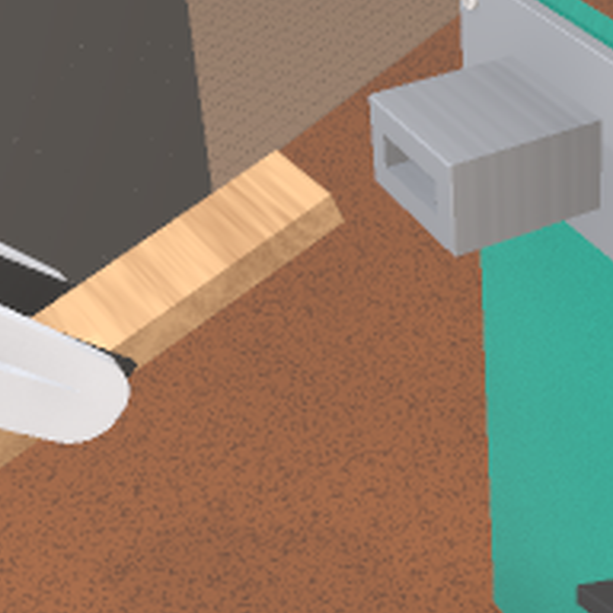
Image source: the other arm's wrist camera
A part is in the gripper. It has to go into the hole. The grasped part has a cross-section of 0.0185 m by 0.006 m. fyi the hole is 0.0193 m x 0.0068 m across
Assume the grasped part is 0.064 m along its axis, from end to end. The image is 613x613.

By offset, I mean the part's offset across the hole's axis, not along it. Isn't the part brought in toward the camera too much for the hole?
Yes
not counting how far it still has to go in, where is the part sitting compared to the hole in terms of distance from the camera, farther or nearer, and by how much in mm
nearer, 7 mm
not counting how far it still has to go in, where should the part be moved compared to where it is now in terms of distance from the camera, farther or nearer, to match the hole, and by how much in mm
farther, 7 mm
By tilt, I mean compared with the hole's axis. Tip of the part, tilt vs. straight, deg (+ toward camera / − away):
6°
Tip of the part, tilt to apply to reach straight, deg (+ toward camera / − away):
-6°
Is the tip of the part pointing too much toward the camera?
Yes
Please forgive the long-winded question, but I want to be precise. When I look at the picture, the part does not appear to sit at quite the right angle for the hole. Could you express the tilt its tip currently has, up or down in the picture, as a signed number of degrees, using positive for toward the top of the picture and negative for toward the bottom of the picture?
+18°
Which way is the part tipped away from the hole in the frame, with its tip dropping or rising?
rising
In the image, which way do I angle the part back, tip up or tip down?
Tip down
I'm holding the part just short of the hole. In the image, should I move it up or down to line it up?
down
